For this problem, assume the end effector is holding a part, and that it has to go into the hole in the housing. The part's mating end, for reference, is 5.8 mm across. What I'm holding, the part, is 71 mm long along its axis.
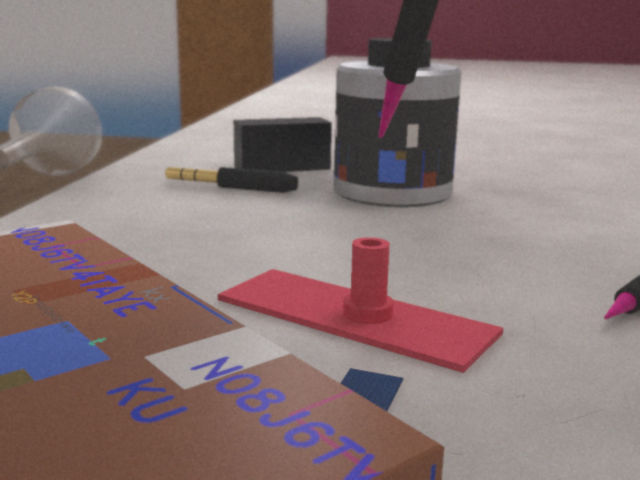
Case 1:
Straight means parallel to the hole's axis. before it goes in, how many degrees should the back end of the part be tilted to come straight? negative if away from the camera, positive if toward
-15°
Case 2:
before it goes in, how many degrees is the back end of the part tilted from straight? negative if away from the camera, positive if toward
+15°
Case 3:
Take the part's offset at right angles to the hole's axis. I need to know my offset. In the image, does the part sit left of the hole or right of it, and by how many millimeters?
Right of it, 1.5 mm
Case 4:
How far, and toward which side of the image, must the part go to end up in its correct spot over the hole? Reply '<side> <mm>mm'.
left 1.5mm
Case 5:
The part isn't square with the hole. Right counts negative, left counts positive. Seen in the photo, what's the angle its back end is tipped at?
-13°
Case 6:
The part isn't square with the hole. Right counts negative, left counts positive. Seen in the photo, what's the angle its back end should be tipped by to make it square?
13°
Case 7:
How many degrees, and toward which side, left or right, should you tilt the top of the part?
13 degrees, left
